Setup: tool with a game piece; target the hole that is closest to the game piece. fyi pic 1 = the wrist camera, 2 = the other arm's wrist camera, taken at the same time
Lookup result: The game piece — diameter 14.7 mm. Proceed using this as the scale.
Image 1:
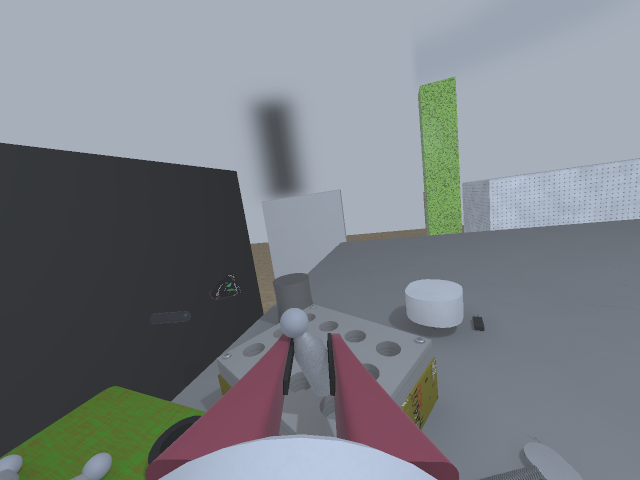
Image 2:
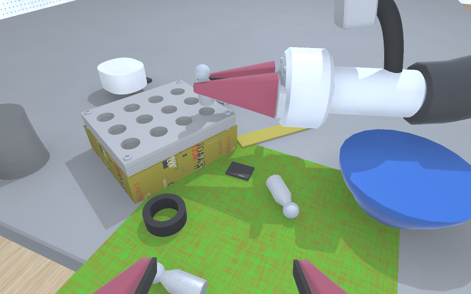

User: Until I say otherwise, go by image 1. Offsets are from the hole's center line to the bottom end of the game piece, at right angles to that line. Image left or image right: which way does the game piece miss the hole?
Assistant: Image left
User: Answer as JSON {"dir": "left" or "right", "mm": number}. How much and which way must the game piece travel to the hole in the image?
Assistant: {"dir": "right", "mm": 2}
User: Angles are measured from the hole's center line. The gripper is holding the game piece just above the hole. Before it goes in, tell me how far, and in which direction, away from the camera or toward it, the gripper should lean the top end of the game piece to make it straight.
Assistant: 2 degrees, toward the camera
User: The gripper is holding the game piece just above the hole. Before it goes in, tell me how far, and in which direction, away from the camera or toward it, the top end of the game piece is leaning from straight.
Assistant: 2 degrees, away from the camera
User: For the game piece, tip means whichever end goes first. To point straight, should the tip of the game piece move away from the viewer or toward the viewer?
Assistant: away
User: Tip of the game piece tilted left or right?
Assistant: Right
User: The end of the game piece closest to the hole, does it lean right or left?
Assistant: It leans right.
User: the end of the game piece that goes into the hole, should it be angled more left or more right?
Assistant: left
